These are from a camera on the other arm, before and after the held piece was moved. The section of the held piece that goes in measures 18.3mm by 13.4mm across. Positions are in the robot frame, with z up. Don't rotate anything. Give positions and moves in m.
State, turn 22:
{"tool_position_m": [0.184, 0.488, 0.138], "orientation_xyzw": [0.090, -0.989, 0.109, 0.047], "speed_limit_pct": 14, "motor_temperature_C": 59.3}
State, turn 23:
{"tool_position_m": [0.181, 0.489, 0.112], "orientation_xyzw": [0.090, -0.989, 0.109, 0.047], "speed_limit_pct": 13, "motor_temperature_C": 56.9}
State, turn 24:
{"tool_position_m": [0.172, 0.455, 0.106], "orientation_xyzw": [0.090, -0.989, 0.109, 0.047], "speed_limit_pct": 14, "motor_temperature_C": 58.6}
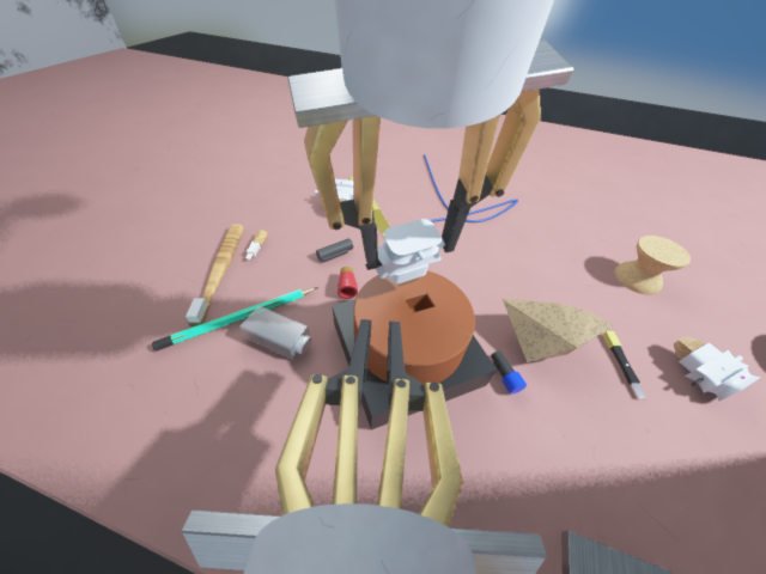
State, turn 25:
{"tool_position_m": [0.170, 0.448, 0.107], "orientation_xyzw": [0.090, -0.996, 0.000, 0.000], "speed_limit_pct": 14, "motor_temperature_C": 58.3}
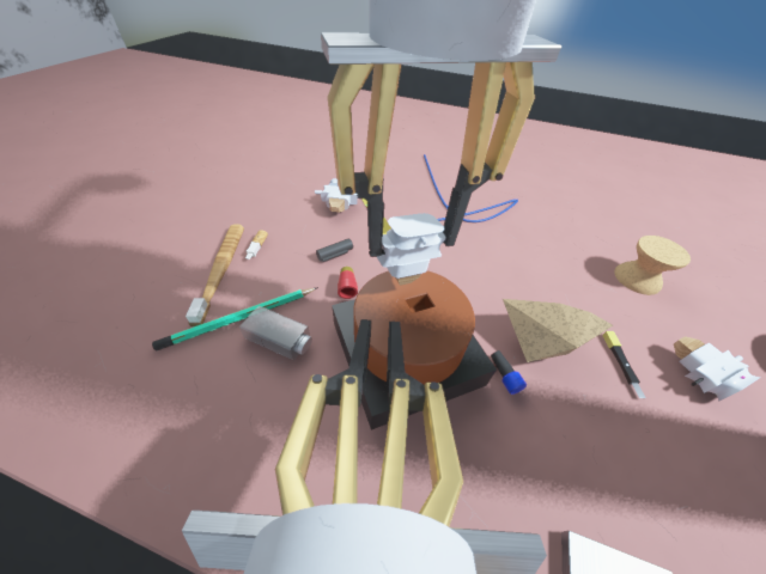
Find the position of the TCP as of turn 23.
[0.181, 0.489, 0.112]
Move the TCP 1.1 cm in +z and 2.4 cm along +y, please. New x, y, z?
[0.170, 0.472, 0.118]
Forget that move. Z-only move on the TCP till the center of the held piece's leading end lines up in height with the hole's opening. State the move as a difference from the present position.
[0.000, 0.000, -0.011]
